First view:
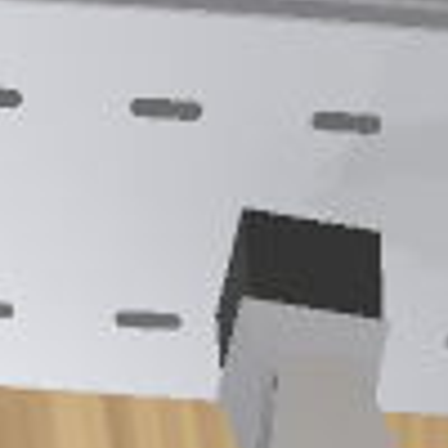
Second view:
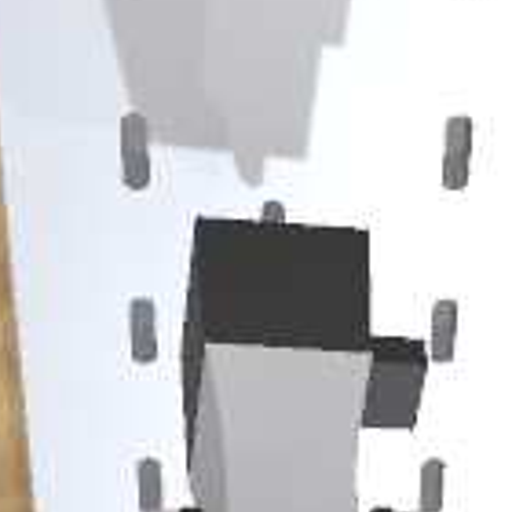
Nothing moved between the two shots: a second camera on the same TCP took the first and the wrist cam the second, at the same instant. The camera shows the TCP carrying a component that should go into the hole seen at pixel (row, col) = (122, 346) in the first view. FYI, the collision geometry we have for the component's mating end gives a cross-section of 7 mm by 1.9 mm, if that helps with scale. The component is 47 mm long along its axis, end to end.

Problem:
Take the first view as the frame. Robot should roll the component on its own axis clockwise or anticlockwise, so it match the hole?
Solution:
anticlockwise
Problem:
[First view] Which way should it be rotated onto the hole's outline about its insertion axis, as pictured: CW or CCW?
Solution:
CCW
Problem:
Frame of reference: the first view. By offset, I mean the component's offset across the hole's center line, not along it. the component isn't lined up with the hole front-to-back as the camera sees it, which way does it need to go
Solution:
forward, toward the camera
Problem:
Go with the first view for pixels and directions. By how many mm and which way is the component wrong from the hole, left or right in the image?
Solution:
7 mm left
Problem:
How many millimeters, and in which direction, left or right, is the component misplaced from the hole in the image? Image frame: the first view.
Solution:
7 mm, left
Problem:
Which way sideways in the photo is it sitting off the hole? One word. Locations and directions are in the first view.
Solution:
left
